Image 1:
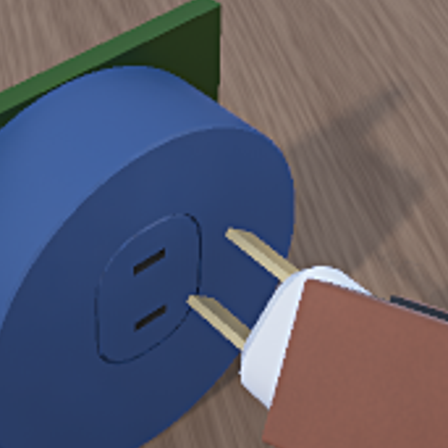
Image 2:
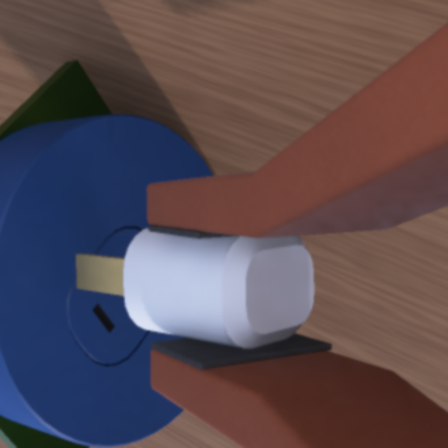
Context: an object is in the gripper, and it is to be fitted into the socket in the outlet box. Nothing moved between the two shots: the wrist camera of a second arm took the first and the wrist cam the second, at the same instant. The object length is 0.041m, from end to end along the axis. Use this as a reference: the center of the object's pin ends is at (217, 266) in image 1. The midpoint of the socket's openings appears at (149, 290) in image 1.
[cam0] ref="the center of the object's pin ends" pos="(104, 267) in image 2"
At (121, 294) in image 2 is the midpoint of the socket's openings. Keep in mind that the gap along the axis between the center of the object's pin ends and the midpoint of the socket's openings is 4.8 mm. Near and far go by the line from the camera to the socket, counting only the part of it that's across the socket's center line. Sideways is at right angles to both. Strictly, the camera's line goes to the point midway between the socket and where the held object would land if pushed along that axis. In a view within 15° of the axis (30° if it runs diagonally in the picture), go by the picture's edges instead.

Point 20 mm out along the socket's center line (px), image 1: (234, 362)
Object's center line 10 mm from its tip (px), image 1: (259, 300)
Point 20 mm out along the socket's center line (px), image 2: (193, 303)
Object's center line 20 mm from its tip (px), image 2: (180, 276)
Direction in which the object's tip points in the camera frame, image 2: [-0.69, 0.02, 0.72]
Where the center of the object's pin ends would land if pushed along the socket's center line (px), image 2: (88, 265)
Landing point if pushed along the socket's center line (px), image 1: (198, 250)

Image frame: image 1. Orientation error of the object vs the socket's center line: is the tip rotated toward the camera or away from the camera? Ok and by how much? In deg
Away, 1°

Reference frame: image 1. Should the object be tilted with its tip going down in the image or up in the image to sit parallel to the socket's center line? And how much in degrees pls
Down, 1°

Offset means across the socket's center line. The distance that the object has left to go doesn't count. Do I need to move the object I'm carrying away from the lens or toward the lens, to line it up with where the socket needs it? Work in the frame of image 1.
I need to move it toward the lens.

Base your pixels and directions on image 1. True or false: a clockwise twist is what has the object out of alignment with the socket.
True

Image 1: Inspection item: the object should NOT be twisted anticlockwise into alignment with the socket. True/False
False

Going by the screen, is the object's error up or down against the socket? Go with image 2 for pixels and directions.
The error is up on the screen.

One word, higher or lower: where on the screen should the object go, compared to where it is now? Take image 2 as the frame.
lower
